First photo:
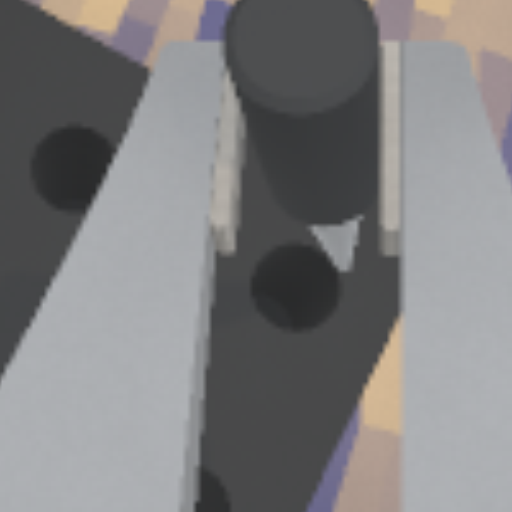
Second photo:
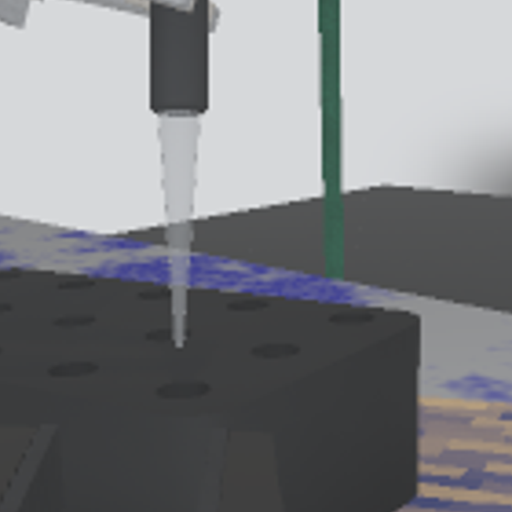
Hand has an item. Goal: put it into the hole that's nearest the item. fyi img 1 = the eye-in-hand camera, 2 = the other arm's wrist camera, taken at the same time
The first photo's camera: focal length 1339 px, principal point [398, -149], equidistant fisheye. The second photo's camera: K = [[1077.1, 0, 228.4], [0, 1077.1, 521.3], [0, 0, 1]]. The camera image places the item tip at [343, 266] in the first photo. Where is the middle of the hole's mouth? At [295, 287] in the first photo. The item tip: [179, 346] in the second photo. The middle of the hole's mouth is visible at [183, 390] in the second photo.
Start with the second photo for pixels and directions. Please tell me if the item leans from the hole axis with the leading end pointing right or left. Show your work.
Leading end at [179, 346]
50 mm back along its center line: [179, 116]
If it were straight, that would be at [160, 115]
The difference has a component of 19.1 px right
At about 4.64 px/mm, that's 19.1 / 4.64 = 4.1 mm
Its rear end leans asin(4.1 / 50) = 5° that way, so its leading end points left
=> left
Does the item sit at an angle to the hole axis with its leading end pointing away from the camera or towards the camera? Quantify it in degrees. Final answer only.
towards, 12°
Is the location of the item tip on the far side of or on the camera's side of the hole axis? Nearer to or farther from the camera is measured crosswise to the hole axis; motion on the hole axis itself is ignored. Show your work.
The second photo: leading end at [179, 346], hole at [183, 390]
The first photo: leading end at [343, 266], hole at [295, 287]
Let g be the gap along the axis, d the offset away from the second photo's camera, and s the offset to the right in the second photo
s ≈ -0.1 mm
In the second photo it looks 9.9 mm out along the axis: 0.95 g + 0.3 d = 9.9
In the first photo it looks 6.9 mm out along the axis: 0.22 g - 0.82 d + 0.52 s = 6.9
Solving: g = 12.1 mm, d = -5.2 mm
=> camera's side
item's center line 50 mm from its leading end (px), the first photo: [325, 173]
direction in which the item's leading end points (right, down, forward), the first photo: [0.00, 0.49, 0.87]
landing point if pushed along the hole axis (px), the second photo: [183, 396]
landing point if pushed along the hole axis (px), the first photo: [329, 279]
